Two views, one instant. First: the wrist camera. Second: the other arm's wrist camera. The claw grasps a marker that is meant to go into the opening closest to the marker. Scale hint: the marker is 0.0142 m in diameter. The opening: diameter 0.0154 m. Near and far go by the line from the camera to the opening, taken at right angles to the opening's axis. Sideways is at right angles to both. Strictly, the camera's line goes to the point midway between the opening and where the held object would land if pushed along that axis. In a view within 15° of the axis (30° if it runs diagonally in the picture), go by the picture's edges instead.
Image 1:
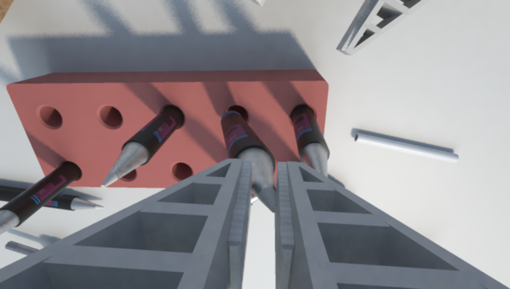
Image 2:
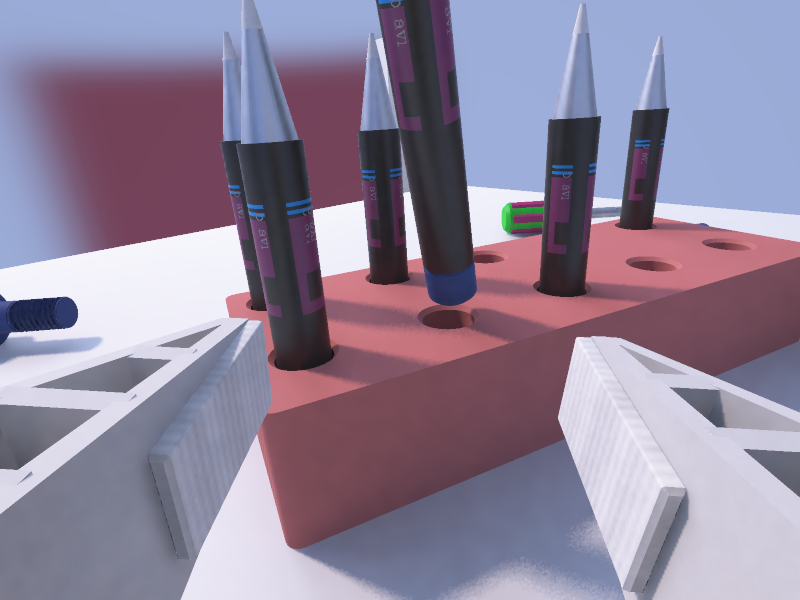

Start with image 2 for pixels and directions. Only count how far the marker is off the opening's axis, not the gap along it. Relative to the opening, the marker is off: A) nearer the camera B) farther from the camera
B
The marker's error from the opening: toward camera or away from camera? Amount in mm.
Away from camera, 1.8 mm.
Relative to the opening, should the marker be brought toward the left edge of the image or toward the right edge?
It should be brought toward the left edge.
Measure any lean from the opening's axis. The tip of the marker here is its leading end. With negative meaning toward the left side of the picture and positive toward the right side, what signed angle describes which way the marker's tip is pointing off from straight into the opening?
+5°
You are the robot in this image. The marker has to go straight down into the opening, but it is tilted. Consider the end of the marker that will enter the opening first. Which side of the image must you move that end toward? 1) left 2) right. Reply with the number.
1
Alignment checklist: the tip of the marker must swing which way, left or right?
left
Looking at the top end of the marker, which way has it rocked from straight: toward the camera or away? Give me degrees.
Toward the camera, 16°
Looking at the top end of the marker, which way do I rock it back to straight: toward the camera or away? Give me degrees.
Away from the camera, 16°
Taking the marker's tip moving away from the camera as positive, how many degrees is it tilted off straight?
16°
